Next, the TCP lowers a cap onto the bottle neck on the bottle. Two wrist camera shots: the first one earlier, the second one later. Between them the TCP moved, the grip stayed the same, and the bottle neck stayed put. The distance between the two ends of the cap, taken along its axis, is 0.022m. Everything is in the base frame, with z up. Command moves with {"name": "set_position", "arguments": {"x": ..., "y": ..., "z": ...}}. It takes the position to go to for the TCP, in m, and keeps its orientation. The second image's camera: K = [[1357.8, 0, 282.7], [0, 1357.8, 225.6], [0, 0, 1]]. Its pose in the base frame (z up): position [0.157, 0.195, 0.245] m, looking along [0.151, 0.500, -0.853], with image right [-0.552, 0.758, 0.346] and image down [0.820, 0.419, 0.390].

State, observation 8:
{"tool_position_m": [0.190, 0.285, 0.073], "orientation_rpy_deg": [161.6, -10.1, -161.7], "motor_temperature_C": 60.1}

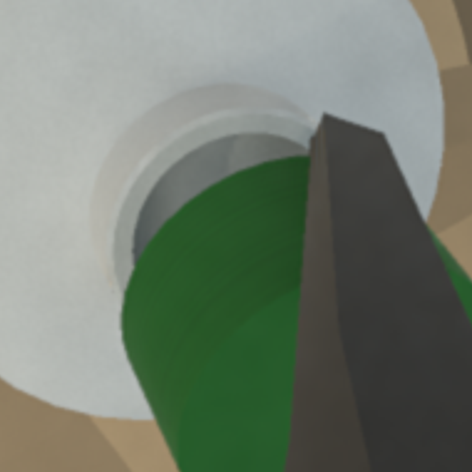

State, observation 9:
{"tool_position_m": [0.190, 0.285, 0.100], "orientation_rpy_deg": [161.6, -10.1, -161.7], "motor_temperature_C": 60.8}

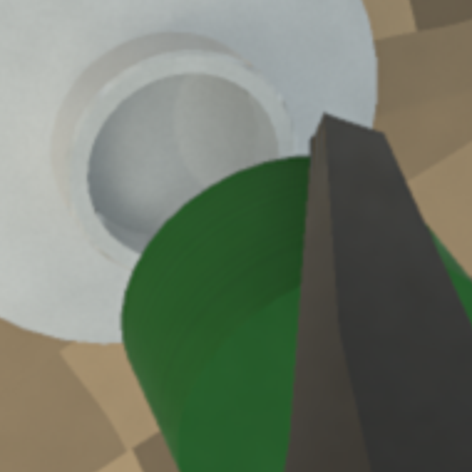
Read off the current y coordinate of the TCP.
0.285
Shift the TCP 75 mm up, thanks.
{"name": "set_position", "arguments": {"x": 0.190, "y": 0.285, "z": 0.175}}
